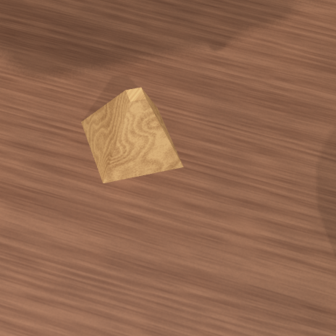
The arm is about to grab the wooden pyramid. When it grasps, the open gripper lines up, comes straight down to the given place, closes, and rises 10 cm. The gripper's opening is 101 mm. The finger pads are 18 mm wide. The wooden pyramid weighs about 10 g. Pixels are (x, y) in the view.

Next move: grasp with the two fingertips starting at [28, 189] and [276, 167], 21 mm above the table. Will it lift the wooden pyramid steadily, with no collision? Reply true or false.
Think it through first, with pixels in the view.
Way in: clear.
Between the pads: nothing. They close 19 mm to the side of it.
Answer: false
